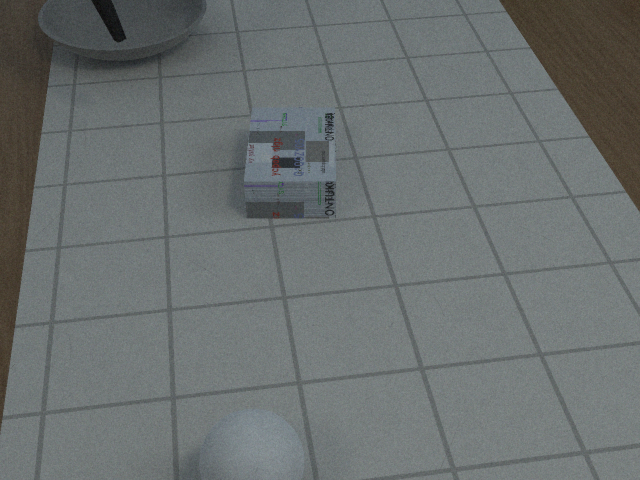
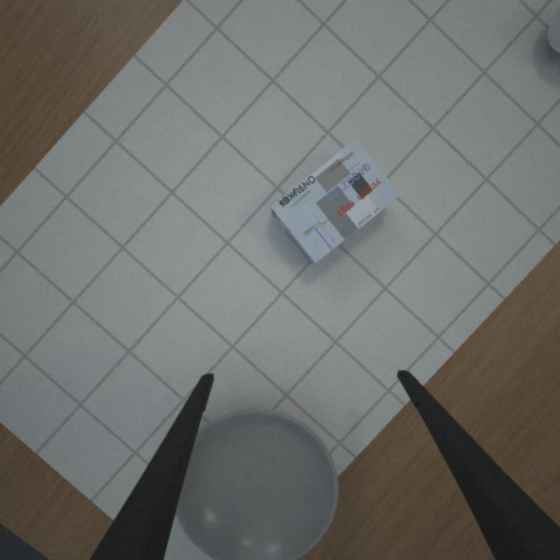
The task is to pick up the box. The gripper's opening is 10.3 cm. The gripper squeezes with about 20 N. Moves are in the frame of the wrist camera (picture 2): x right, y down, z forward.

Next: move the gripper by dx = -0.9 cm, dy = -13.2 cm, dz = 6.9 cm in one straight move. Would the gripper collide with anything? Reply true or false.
true
